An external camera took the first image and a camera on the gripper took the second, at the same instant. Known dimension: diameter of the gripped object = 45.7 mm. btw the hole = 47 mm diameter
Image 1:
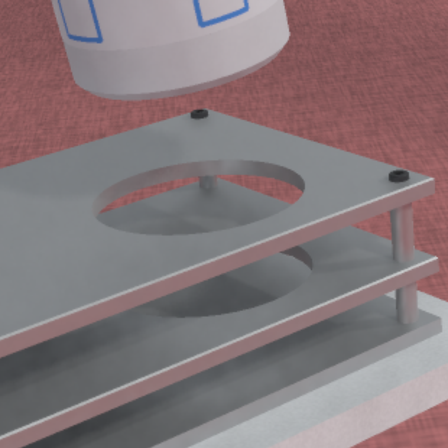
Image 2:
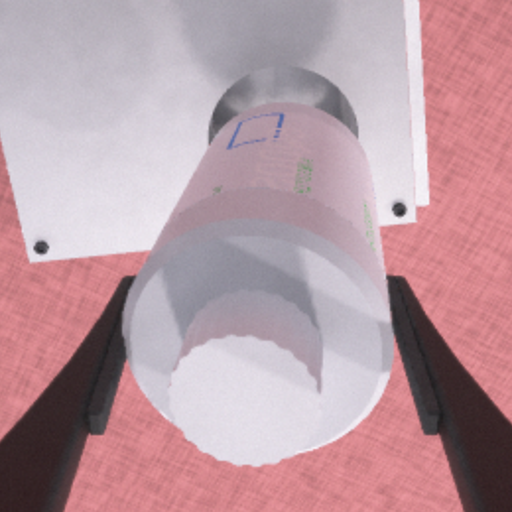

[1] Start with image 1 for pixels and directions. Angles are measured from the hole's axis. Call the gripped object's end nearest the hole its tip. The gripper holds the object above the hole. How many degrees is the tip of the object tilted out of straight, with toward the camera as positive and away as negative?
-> -2.5°

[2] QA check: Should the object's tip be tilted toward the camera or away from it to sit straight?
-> The tip should be tilted 2.5° toward the camera.

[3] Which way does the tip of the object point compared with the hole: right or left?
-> Right

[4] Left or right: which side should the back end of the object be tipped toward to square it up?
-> Right

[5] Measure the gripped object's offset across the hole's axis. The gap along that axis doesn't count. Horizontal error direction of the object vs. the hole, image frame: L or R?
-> R

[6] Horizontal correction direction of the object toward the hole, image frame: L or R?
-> L

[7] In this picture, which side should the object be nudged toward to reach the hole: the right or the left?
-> It should be nudged toward the left.

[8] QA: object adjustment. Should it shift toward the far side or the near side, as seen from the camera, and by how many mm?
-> Far side, 2 mm

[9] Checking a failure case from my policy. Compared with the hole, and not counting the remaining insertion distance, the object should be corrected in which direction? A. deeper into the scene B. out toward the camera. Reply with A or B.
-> A
